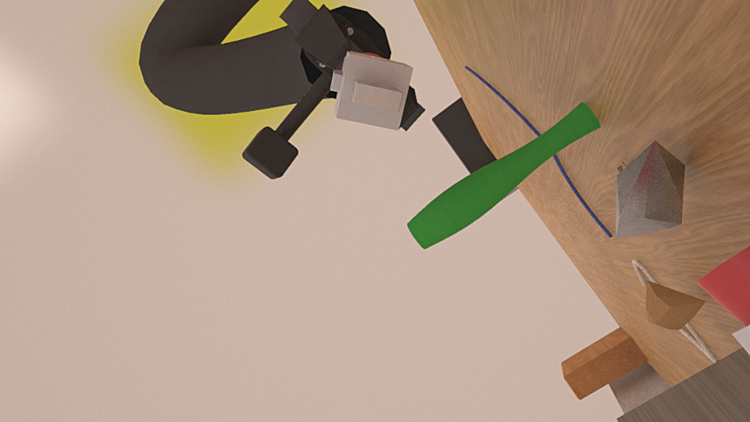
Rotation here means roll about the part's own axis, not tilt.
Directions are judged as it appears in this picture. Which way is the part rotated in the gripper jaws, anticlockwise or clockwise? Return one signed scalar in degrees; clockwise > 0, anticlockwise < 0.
-30
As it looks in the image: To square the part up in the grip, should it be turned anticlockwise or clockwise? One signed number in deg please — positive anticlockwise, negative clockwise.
-30
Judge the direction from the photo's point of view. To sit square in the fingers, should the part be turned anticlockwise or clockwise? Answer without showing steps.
clockwise
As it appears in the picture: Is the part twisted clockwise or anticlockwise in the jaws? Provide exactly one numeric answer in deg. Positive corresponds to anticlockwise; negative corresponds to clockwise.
+30
